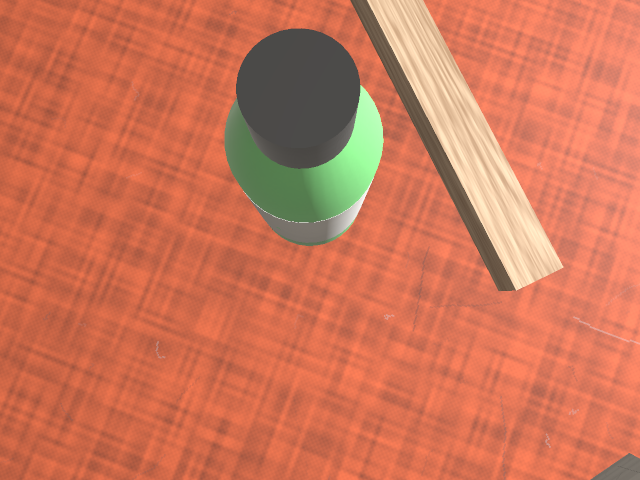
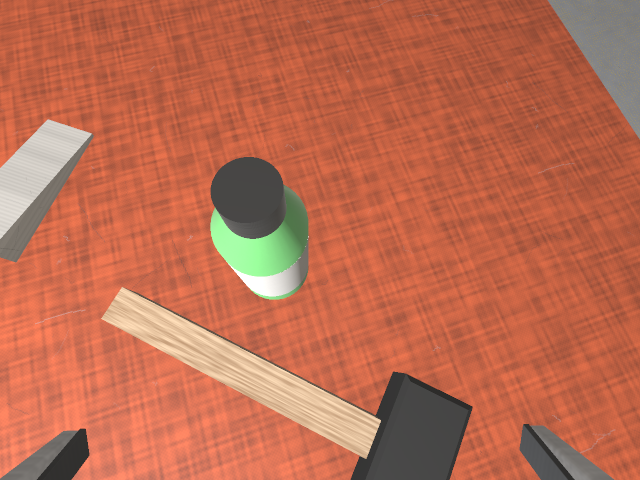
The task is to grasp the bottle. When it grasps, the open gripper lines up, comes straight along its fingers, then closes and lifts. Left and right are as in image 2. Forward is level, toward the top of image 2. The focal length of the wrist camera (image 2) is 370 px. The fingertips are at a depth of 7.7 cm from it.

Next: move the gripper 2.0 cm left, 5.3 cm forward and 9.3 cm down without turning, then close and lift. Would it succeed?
No.
